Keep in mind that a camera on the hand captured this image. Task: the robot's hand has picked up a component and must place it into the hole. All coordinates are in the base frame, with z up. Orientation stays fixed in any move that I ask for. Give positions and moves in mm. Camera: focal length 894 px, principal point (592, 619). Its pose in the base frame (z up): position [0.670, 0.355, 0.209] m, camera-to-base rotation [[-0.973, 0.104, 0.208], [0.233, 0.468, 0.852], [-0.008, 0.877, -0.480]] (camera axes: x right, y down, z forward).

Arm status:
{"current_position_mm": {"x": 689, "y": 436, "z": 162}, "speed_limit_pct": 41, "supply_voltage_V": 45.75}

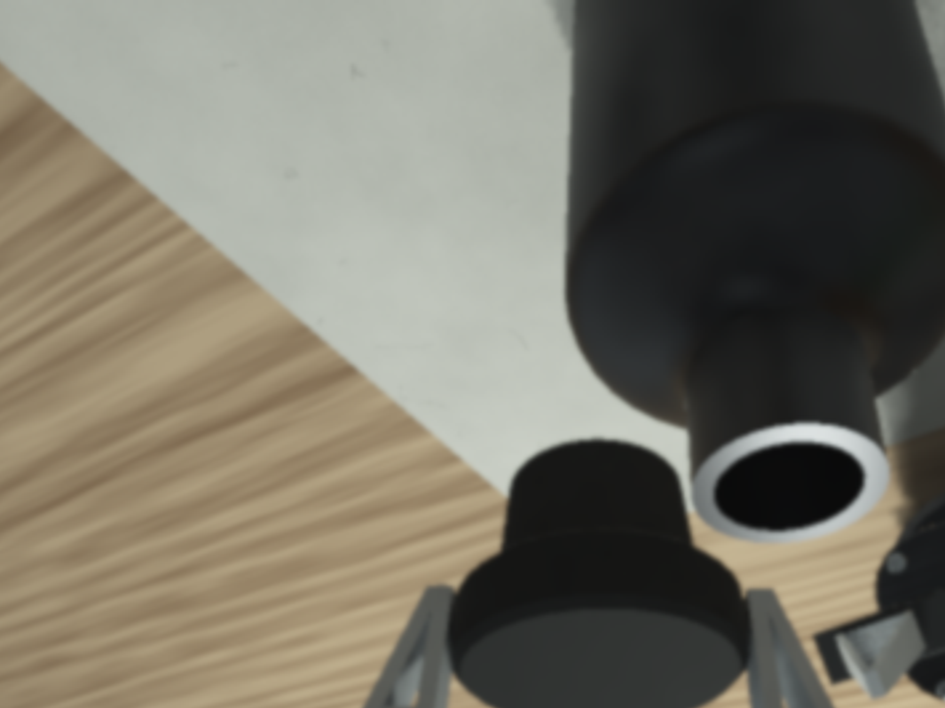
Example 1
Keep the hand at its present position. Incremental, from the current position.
{"x": 0, "y": 0, "z": 0}

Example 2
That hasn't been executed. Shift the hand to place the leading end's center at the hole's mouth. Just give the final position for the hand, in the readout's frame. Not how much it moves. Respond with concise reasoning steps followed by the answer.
Now at {"x": 689, "y": 436, "z": 162}
Move by {"x": -23, "y": 33, "z": -21}
x: 689 - 23 = 666
y: 436 + 33 = 469
z: 162 - 21 = 141
Answer: {"x": 666, "y": 469, "z": 141}
